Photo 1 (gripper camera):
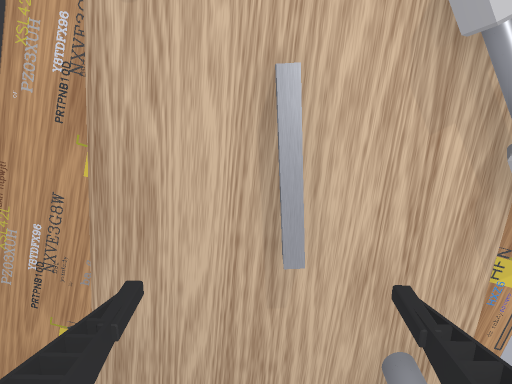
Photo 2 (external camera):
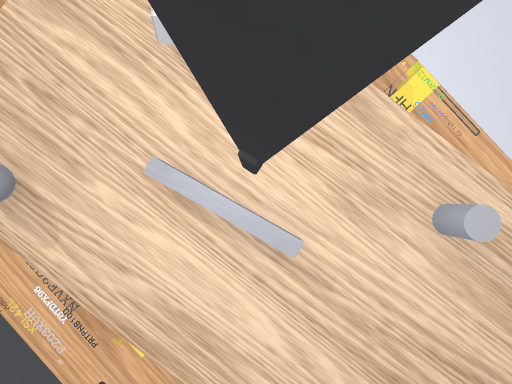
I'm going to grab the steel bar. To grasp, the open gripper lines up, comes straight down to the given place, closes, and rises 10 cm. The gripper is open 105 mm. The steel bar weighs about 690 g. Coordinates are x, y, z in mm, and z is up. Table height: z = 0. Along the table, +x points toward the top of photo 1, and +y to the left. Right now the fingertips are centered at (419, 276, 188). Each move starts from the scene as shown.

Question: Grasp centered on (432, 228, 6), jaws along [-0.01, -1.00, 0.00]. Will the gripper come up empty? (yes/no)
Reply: no

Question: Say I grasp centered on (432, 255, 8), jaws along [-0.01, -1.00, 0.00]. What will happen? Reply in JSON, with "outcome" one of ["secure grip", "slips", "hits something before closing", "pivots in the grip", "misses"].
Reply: {"outcome": "secure grip"}

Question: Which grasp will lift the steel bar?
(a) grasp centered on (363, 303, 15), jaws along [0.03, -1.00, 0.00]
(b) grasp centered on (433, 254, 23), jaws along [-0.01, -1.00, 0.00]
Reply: (b)

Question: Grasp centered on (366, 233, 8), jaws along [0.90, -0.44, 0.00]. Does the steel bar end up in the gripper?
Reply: No.

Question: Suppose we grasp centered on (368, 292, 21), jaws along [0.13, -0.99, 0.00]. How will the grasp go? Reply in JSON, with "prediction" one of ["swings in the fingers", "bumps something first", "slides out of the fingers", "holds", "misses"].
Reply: {"prediction": "swings in the fingers"}
